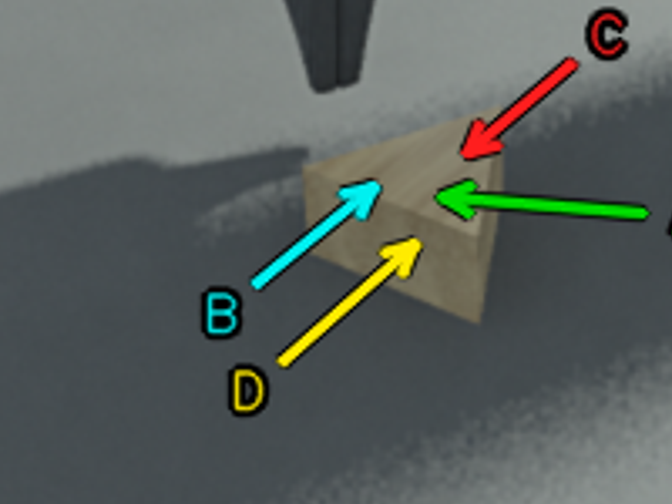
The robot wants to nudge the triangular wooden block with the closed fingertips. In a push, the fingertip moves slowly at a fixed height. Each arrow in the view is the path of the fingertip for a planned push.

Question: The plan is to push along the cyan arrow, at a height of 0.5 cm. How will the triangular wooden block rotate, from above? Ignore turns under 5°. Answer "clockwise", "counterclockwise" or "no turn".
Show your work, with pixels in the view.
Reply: The push goes from [257, 283] to [373, 187].
In the view, it goes mostly right.
The center of mass is at [429, 210]. Projected to the push's height, it's at [430, 233].
The push's line passes above the center of mass.
Pushing right, above the center of mass, turns it clockwise.
Answer: clockwise
